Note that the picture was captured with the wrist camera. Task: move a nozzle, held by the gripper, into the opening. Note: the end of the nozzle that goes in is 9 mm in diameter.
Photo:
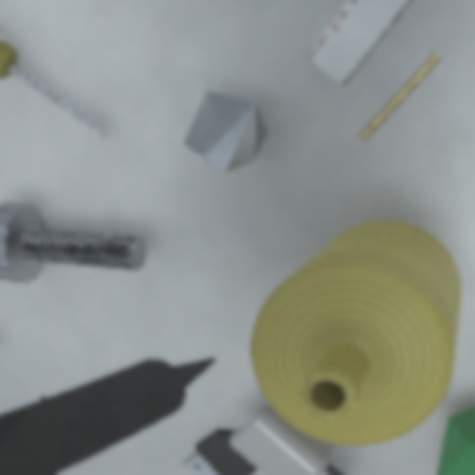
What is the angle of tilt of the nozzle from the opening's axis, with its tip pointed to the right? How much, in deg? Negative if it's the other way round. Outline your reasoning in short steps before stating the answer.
Tip at x=213, y=360
50 mm back along its center line: x=98, y=414
If it were straight, that would be at x=130, y=428
The difference has a component of 33.6 px to the left
At about 4.39 px/mm, that's 33.6 / 4.39 = 7.7 mm
Its rear end leans asin(7.7 / 50) = 9° that way, so its tip points to the right
Answer: 9

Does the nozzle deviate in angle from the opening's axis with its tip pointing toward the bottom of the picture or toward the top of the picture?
Down

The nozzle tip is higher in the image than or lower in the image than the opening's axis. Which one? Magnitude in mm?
10.8 mm higher
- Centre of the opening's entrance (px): x=327, y=396
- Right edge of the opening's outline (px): x=345, y=397
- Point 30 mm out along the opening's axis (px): x=301, y=440
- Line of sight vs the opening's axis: 25°
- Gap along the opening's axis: 8.4 mm
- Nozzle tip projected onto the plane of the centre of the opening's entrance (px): x=223, y=351
